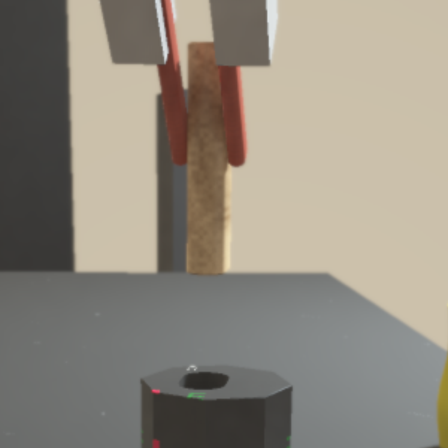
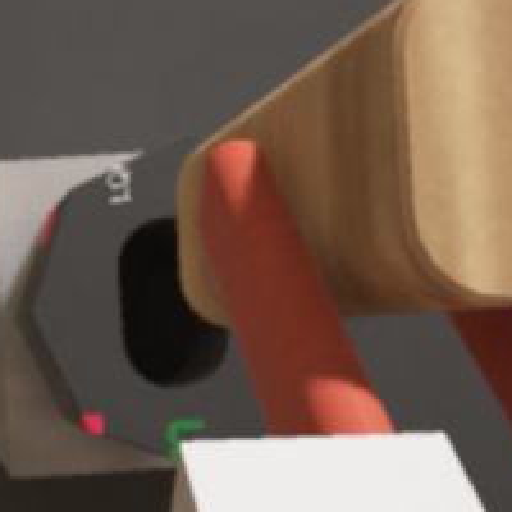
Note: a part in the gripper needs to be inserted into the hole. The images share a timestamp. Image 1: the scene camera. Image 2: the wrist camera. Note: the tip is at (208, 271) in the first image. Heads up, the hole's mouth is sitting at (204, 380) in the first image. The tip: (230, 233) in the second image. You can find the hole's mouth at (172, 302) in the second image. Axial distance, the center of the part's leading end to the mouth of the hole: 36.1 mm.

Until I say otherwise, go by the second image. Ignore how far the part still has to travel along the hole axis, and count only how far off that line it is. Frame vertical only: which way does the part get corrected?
Toward the bottom

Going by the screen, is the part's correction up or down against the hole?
The correction is down on the screen.

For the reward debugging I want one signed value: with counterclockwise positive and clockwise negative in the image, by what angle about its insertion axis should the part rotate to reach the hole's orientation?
2°

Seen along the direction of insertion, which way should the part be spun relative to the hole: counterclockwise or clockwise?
It should be spun counterclockwise.

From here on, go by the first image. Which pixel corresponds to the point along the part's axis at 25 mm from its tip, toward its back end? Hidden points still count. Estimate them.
(209, 194)

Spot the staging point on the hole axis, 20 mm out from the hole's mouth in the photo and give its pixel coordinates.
(204, 322)

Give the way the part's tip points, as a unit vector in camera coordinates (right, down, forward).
[-0.02, 0.95, 0.30]

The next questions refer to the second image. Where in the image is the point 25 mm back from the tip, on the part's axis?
(290, 209)

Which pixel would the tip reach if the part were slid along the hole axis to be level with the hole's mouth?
(171, 255)

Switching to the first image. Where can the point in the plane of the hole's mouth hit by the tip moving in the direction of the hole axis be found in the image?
(207, 376)
